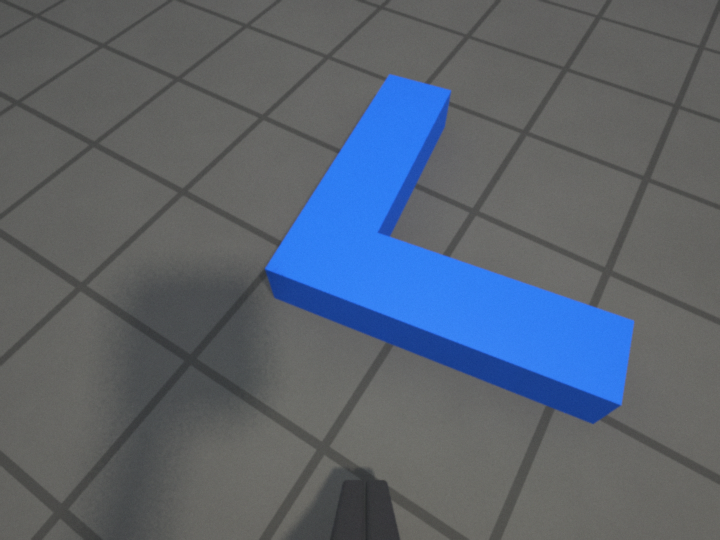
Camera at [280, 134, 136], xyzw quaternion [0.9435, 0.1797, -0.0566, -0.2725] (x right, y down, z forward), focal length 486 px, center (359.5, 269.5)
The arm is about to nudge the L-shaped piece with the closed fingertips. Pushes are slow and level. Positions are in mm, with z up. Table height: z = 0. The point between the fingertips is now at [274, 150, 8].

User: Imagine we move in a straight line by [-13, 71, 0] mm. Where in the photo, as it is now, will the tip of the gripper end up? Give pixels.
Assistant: [407, 252]

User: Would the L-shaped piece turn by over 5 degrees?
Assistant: No.

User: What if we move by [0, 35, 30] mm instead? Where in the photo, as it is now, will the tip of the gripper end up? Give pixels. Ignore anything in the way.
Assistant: [421, 318]
